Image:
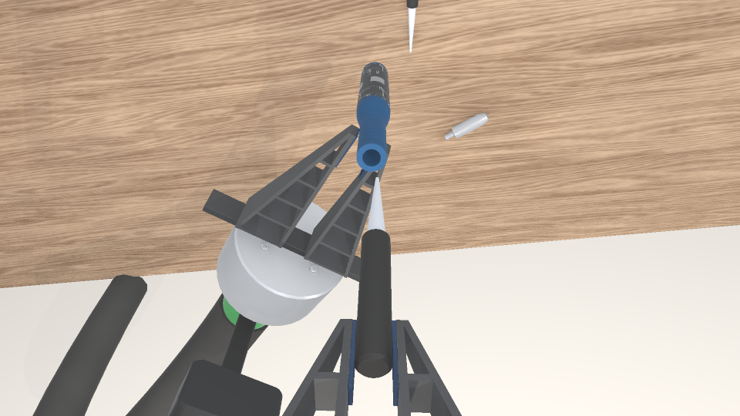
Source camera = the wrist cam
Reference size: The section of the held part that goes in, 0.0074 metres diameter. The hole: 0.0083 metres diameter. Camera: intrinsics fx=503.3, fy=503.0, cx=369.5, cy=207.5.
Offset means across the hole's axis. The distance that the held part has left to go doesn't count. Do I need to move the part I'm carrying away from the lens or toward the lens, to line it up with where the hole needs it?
I need to move it toward the lens.

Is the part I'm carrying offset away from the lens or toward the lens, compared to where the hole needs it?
It's offset away from the lens.

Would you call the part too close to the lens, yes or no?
No

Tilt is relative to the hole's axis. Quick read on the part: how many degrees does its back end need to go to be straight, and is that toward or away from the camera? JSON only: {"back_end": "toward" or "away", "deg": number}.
{"back_end": "toward", "deg": 7}

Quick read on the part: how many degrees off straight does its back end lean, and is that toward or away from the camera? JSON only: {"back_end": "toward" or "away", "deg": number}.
{"back_end": "away", "deg": 7}

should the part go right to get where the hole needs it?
no

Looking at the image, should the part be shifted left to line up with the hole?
Yes

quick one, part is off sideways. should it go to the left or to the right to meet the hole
to the left
